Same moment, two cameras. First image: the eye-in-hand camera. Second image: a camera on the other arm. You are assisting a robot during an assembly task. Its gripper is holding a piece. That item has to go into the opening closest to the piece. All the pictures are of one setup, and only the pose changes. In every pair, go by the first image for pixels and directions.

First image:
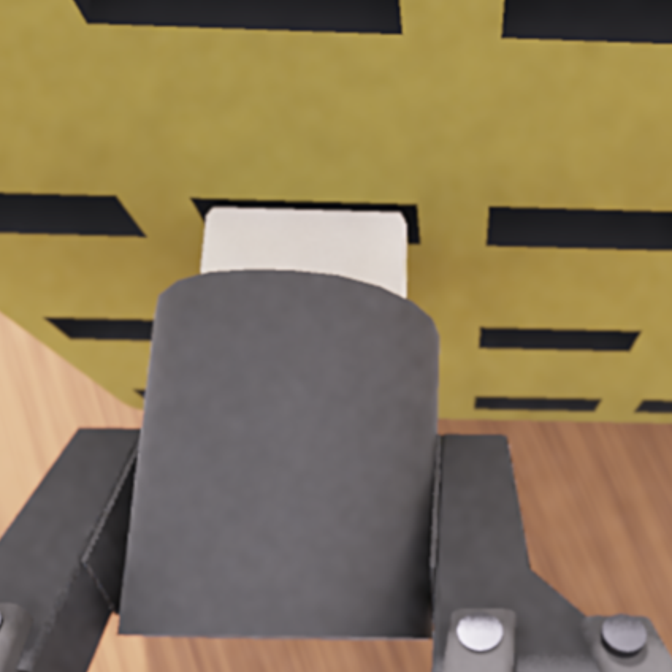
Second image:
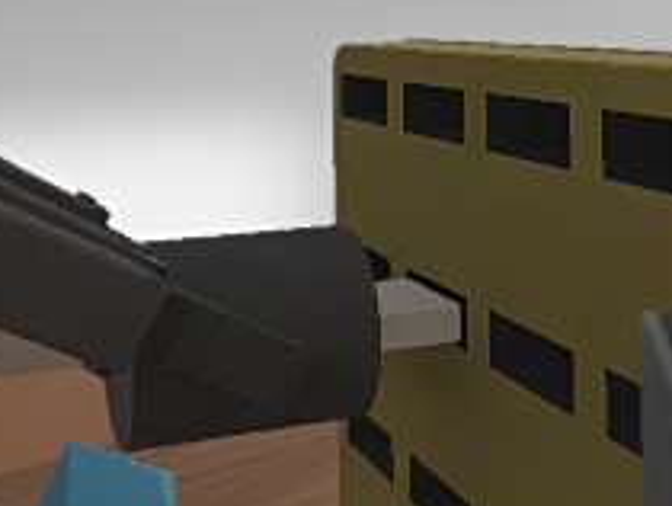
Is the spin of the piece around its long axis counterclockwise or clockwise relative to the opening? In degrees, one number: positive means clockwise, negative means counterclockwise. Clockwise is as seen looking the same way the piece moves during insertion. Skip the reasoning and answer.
0
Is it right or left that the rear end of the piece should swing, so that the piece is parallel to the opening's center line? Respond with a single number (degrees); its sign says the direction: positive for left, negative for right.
0
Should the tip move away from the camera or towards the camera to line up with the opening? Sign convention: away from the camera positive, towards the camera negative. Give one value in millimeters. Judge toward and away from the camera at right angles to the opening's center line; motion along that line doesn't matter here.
0.0
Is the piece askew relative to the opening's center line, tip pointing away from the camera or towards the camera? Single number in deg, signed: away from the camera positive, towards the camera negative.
0
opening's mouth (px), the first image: (311, 222)
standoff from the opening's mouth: 0.1 mm

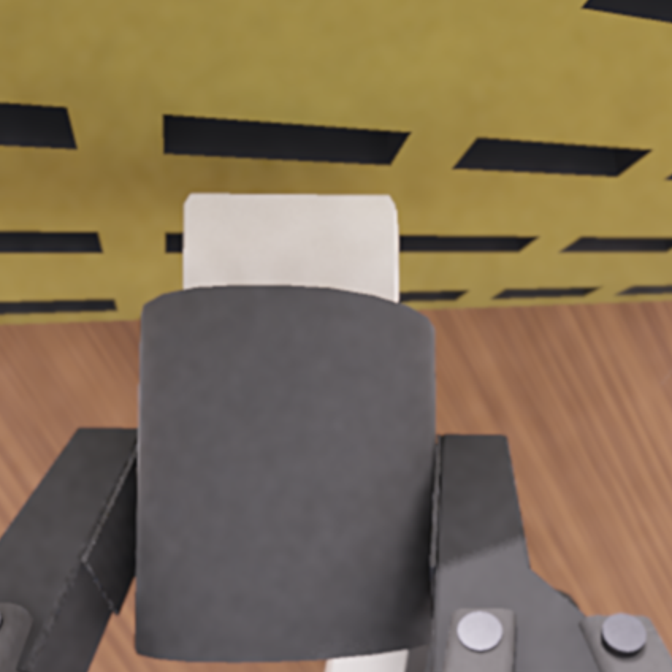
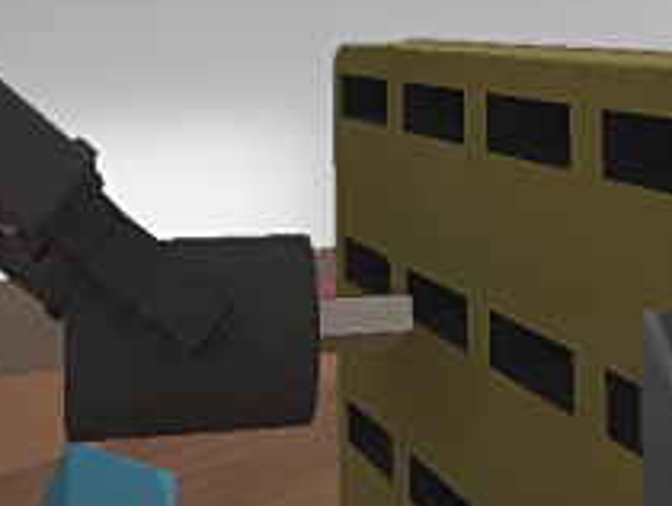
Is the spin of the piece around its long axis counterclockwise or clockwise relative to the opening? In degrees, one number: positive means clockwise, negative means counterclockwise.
-21
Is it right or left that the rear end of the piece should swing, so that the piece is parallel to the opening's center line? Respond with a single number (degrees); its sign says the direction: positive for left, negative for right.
-8
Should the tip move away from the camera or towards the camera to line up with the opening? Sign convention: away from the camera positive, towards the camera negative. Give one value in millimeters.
-2.3
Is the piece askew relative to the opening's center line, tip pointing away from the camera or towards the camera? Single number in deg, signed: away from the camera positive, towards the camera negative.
4
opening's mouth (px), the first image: (289, 142)
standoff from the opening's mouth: 7.8 mm

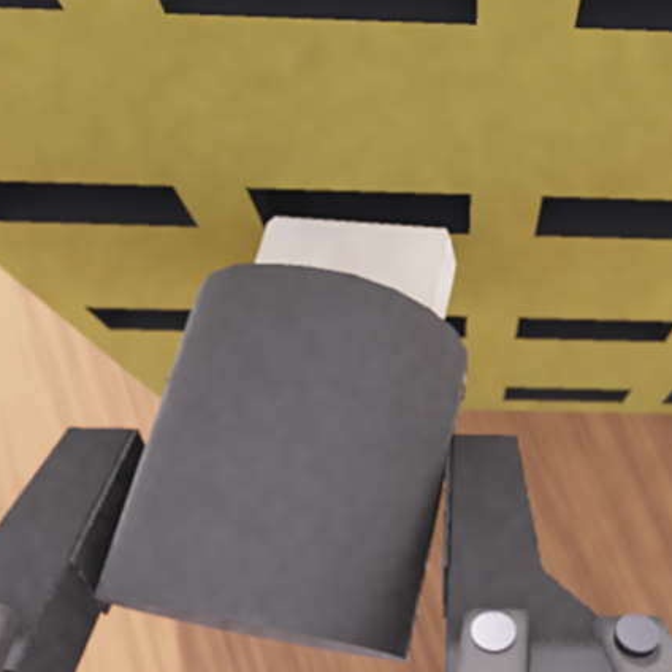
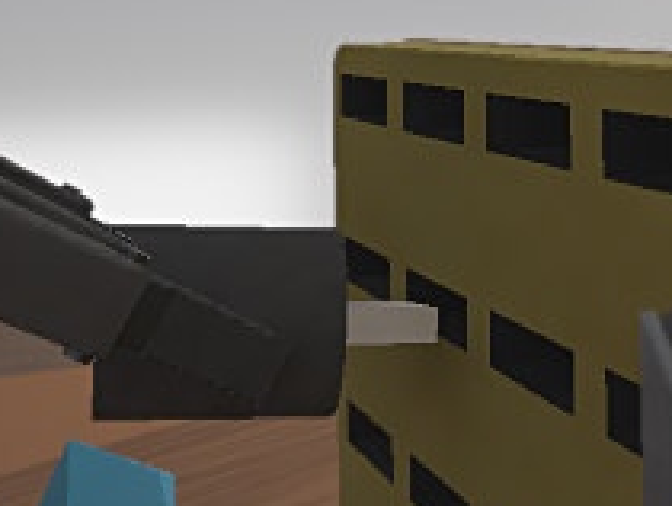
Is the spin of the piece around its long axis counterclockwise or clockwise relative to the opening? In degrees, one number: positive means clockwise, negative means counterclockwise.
-9
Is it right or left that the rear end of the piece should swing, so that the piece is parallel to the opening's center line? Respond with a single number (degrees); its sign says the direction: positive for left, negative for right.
-10
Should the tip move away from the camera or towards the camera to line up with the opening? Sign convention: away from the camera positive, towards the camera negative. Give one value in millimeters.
-2.4
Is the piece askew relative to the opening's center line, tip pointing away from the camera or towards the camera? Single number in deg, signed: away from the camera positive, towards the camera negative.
3
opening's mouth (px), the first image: (363, 212)
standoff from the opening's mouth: 2.6 mm

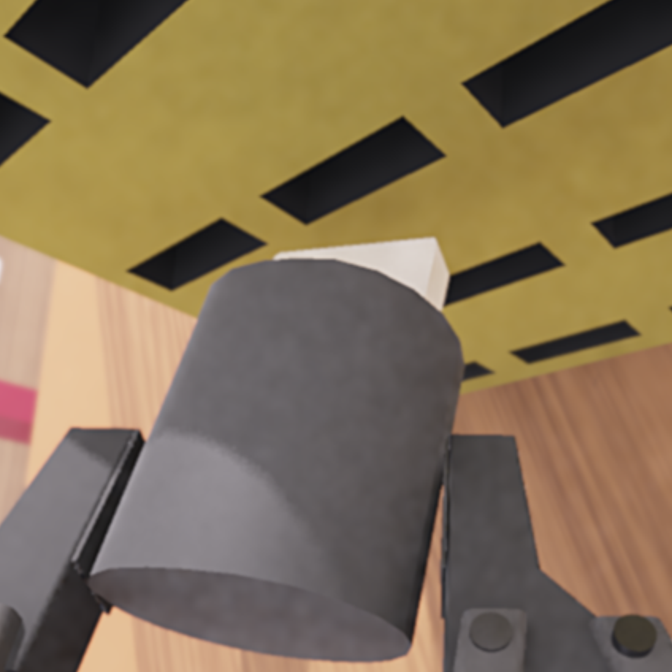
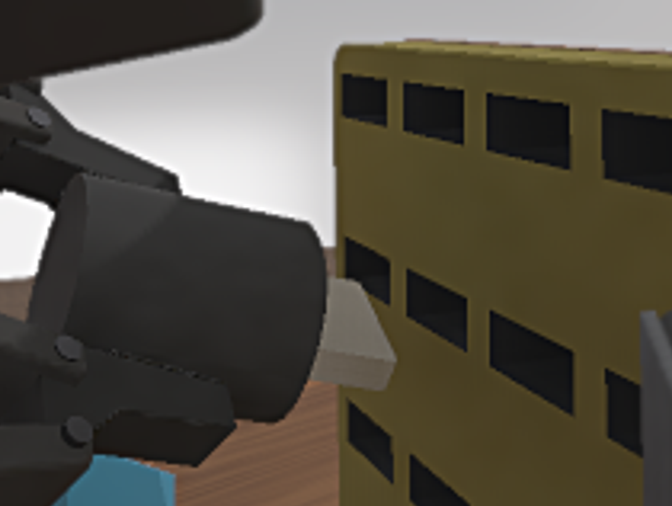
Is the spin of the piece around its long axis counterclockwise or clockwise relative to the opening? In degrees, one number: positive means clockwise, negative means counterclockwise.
20
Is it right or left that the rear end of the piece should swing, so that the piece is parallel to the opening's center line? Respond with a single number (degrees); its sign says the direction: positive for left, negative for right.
-10
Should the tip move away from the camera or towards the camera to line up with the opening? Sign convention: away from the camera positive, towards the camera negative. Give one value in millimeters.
-2.6
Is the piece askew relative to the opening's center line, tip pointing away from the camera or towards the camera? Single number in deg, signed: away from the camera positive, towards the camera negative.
13
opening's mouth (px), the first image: (348, 177)
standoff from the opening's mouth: 13.2 mm
